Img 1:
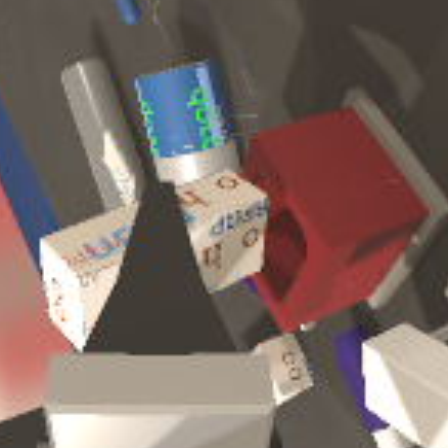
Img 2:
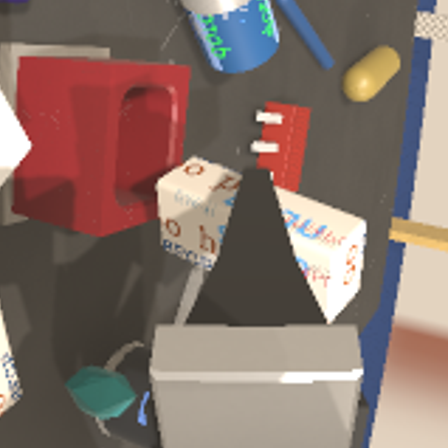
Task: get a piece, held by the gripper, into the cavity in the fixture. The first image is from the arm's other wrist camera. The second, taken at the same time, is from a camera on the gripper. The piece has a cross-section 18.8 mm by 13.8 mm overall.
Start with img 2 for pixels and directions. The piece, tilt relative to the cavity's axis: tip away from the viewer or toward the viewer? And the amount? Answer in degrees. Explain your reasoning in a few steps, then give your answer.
If it were straight, the piece would be seen about 61° from end-on
It's seen about 55° from end-on
Its back end leans 61 - 55 = 6° toward the viewer, so its tip points away from the viewer
So: Away, 6°
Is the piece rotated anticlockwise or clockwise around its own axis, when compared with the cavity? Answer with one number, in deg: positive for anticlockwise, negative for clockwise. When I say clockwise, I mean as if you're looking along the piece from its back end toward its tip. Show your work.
Across its tip, its midline runs from (176, 166) to (181, 236)
Matched to the cavity, that would run from (186, 162) to (172, 241)
So it's rolled about 22° anticlockwise
So: 22
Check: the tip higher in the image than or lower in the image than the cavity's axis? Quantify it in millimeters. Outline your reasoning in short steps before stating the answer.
Tip at (179, 202), cavity at (147, 145)
Gap along the axis ≈ 9.1 mm
Pushed straight in, it lands at (145, 195)
Its miss has a component of 49.3 px toward the bottom of the picture
Scale that way ≈ 4.4 px/mm
Offset = 49.3 / 4.4 = 11.2 mm
So: Lower, 11.2 mm
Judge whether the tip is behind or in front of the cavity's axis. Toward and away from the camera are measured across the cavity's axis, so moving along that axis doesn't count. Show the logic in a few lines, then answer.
Img 2: tip at (179, 202), cavity at (147, 145)
Img 1: tip at (243, 219), cavity at (269, 239)
Let g be the gap along the axis, d the offset away from img 2's camera, and s the offset downward in img 2
s ≈ 11.2 mm
In img 2 it looks 9.1 mm out along the axis: 0.84 g + 0.55 d - 0.02 s = 9.1
In img 1 it looks -5.6 mm across the axis (down is positive): -0.98 d - 0.22 s = -5.6
Solving: g = 9.0 mm, d = 3.2 mm
So: Behind
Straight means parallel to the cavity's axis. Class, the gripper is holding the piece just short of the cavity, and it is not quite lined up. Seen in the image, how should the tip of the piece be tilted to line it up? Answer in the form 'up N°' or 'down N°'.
down 8°
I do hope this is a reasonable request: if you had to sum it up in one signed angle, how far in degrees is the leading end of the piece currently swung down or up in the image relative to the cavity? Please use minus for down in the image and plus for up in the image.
+8°
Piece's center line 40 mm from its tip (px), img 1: (73, 291)
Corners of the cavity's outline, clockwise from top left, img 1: (259, 165), (310, 245), (278, 306), (235, 234)
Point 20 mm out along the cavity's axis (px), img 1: (189, 267)
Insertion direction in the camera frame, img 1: [0.90, -0.30, 0.31]
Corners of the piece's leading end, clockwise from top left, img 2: (154, 180), (196, 153), (200, 222), (162, 251)
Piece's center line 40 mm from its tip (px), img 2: (335, 268)
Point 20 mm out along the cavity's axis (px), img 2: (226, 159)
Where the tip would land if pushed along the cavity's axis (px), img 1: (280, 206)
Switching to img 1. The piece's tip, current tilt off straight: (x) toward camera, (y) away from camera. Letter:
y
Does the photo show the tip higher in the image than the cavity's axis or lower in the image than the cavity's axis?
Higher
